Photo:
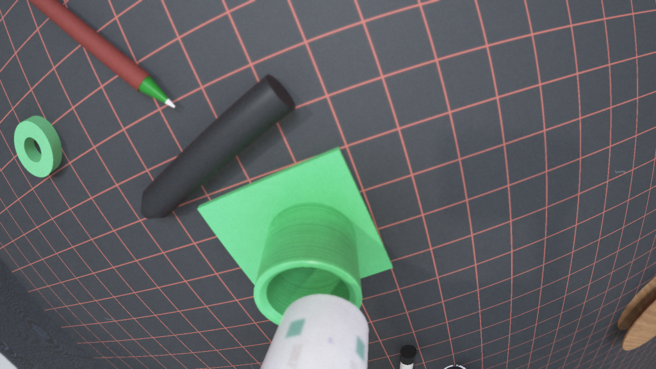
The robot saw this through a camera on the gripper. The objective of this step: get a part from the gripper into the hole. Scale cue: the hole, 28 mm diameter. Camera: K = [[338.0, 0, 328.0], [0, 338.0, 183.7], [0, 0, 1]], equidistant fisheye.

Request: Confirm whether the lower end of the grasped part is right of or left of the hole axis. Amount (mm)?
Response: Right, 5.6 mm
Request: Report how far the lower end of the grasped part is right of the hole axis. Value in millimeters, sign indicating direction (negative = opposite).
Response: 5.6
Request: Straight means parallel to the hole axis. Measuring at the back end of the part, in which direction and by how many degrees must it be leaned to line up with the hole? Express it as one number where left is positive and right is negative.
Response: -7.6°
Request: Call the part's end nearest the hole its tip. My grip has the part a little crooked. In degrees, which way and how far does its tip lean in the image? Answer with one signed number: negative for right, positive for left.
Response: -7.6°
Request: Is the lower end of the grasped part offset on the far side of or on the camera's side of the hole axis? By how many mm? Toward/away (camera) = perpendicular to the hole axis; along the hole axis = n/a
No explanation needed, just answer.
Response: Camera's side, 2.6 mm
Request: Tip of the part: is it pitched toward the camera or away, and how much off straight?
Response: Away, 15.8°
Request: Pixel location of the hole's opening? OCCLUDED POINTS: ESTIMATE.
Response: [307, 301]
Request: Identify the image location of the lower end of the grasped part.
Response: [324, 329]
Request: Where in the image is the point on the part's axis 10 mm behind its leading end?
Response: [319, 351]
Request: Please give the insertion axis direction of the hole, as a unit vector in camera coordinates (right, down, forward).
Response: [0.00, -0.48, 0.87]
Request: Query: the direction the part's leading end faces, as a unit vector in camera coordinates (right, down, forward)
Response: [0.12, -0.22, 0.97]
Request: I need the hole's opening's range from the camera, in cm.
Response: 11.3 cm
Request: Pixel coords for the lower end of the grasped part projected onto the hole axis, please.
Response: [305, 334]
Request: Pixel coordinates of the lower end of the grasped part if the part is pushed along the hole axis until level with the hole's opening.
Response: [324, 297]
